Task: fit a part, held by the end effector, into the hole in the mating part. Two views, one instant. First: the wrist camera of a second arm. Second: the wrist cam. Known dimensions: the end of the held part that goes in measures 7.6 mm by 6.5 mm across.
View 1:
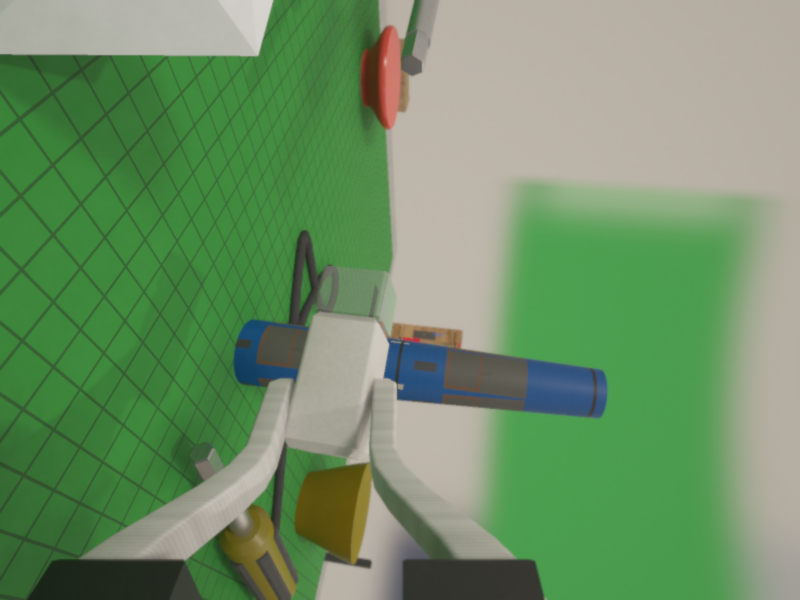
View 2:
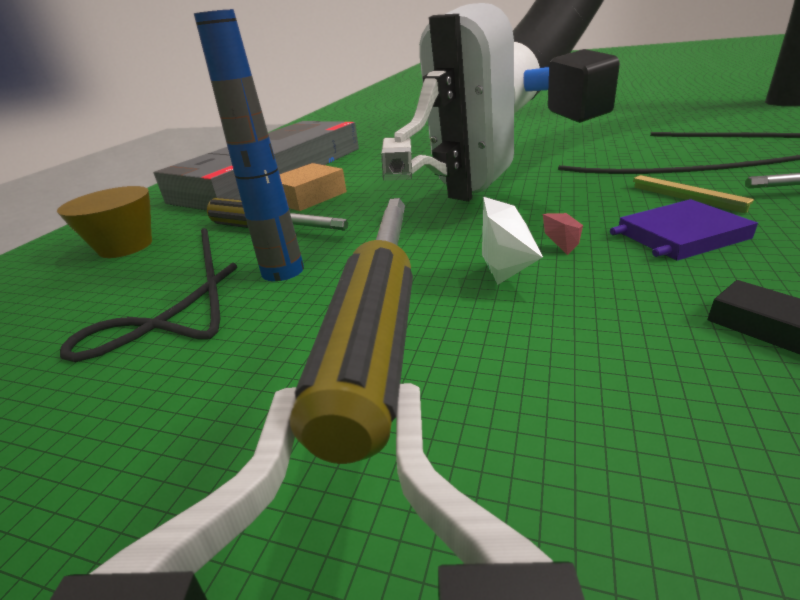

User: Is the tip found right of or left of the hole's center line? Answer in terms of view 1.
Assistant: Right
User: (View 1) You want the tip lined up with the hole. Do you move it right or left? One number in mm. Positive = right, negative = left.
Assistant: -1.4
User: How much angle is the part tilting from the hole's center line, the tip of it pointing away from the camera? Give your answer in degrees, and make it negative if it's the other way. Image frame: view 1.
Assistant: -4
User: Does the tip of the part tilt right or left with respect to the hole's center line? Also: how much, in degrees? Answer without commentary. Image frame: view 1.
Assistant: Left, 1°
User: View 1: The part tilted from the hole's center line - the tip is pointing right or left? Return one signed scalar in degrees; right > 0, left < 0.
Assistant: -1
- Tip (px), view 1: (412, 65)
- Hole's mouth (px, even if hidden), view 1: (362, 283)
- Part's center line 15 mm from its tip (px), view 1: (419, 31)
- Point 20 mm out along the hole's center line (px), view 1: (377, 209)
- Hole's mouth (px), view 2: (396, 166)
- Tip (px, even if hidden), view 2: (395, 206)
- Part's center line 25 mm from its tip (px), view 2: (389, 230)
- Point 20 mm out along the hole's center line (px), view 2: (396, 176)
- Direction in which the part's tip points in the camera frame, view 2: [0.08, -0.53, 0.85]
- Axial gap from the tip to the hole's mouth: 67.0 mm
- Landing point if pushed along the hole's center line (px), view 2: (397, 163)
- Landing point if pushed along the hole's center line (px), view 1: (368, 283)
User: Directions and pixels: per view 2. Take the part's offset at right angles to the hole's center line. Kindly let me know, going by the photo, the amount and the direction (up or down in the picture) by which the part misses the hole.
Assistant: Up, 1.5 mm
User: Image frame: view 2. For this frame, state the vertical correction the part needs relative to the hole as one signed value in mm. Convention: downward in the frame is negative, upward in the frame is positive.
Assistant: -1.5 mm
